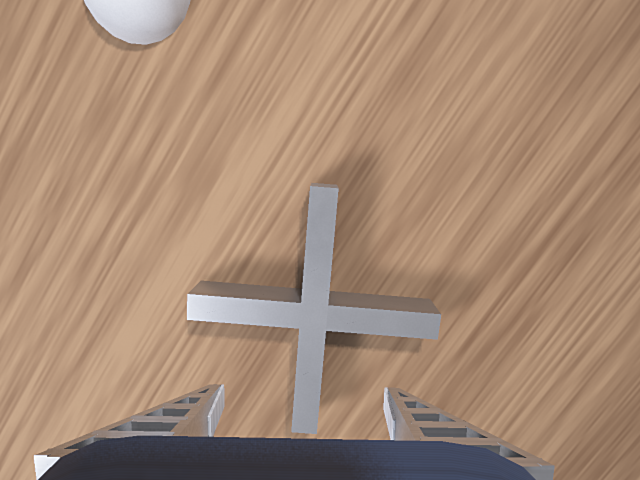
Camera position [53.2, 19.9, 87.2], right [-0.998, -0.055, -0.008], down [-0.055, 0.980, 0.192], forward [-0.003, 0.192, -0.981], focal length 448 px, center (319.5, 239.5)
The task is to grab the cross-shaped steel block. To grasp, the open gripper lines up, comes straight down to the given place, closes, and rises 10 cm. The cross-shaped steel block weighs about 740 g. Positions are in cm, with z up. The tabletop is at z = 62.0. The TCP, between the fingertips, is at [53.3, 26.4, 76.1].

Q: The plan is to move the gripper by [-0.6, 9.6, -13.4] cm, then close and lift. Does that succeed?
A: No

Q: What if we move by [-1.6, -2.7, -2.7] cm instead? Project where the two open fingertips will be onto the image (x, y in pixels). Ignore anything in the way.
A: [295, 275] and [431, 278]

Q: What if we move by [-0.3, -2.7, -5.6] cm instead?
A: [265, 251] and [378, 253]

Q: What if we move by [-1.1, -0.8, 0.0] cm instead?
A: [267, 369] and [428, 372]
